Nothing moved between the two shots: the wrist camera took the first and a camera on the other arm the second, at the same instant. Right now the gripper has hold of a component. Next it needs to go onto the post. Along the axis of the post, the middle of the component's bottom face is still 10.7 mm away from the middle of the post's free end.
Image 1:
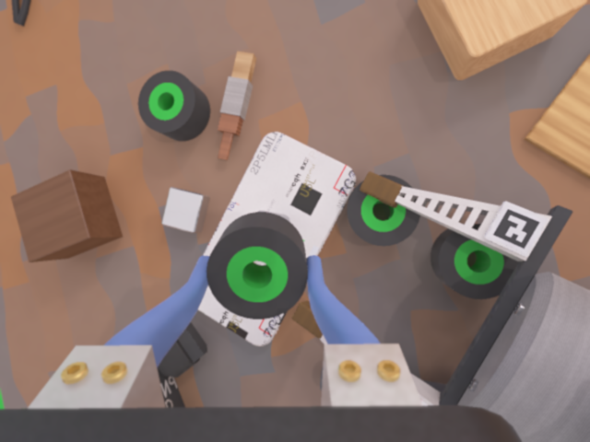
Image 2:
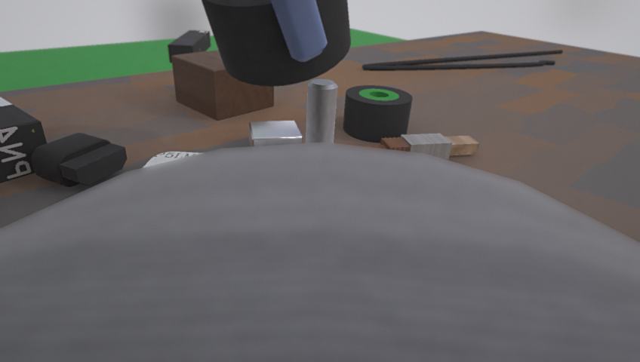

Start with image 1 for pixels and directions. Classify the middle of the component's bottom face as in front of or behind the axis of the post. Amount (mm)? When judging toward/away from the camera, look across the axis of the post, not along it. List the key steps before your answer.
Image 1: leading end at x=262, y=253, post at x=261, y=220
Image 2: leading end at x=287, y=50, post at x=322, y=82
Let g be the gap along the axis, d the offset away from image 1's camera, and s the offset downward in image 1
s ≈ 14.0 mm
In image 1 it looks -1.6 mm out along the axis: 0.29 g + 0.95 d - 0.15 s = -1.6
In image 2 it looks 7.9 mm out along the axis: 0.97 g + 0.22 d - 0.14 s = 7.9
Solving: g = 10.8 mm, d = -2.8 mm
Answer: In front, 2.8 mm

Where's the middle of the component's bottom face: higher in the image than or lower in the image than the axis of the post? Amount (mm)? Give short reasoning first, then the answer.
Leading end at x=262, y=253, post at x=261, y=220
Gap along the axis ≈ 10.7 mm
Pushed straight on, it lands at x=268, y=251
Its miss has a component of 31.3 px toward the bottom of the picture
Scale that way ≈ 2.24 px/mm
Offset = 31.3 / 2.24 = 14.0 mm
Answer: Lower, 14.0 mm

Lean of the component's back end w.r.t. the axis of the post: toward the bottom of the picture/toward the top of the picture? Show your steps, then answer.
Leading end at x=262, y=253
20 mm back along its center line: x=257, y=273
If it were straight, that would be at x=246, y=256
The difference has a component of 17.8 px toward the bottom of the picture
At about 2.81 px/mm, that's 17.8 / 2.81 = 6.3 mm
Its back end leans asin(6.3 / 20) = 18° that way, so its leading end points toward the top of the picture
Answer: Down

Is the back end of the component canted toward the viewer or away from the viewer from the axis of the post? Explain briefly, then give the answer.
Leading end at x=262, y=253
20 mm back along its center line: x=257, y=273
If it were straight, that would be at x=246, y=256
The difference has a component of 9.2 px toward the viewer
At about 2.68 px/mm, that's 9.2 / 2.68 = 3.4 mm
Its back end leans asin(3.4 / 20) = 10° that way, so its leading end points away from the viewer
Answer: Toward

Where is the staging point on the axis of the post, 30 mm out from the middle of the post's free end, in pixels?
x=237, y=218

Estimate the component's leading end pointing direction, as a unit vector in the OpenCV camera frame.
[-0.01, -0.28, 0.96]

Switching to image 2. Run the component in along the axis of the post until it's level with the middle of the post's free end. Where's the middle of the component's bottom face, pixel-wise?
x=286, y=88
